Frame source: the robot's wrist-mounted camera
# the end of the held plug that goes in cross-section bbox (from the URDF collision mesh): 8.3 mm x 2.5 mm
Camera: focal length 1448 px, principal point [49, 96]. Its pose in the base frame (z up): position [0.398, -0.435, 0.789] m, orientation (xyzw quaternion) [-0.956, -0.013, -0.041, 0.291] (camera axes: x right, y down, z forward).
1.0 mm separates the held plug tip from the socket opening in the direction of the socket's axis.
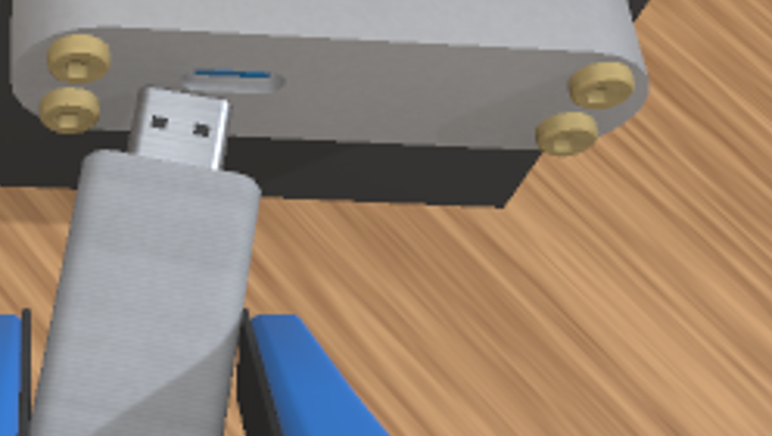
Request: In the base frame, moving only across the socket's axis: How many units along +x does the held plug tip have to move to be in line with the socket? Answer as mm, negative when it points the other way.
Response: 4

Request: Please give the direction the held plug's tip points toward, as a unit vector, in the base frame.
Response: [0.18, 0.96, 0.22]

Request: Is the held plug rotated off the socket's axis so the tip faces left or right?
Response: right

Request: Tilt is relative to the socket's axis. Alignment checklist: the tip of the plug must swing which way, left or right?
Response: left

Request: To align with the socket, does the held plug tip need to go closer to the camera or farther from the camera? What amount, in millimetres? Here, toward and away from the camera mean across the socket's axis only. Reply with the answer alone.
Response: 0 mm

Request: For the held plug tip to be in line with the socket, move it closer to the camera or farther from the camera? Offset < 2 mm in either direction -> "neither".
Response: neither

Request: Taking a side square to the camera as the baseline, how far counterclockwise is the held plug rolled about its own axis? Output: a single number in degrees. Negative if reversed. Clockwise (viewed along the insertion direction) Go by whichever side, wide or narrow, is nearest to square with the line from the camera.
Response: 0

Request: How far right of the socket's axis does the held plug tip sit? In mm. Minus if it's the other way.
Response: -4

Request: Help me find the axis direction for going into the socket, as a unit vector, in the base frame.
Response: [0.00, 1.00, 0.00]

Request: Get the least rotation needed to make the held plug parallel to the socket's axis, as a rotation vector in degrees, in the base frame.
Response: [-13, 0, 10]

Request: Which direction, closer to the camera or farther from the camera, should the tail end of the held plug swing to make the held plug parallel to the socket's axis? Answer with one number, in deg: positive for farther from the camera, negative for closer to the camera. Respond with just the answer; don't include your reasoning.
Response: -10

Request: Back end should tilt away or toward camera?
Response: toward

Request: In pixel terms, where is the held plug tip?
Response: [185, 96]

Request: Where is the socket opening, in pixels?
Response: [233, 81]

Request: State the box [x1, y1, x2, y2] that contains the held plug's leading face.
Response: [139, 84, 232, 108]

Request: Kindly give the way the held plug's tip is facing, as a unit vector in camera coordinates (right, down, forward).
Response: [0.20, -0.91, 0.37]

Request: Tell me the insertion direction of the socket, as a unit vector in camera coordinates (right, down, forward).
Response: [0.00, -0.83, 0.56]

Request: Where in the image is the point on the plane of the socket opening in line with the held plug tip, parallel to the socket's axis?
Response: [185, 87]

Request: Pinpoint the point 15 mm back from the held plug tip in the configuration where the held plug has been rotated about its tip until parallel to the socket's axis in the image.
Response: [195, 250]
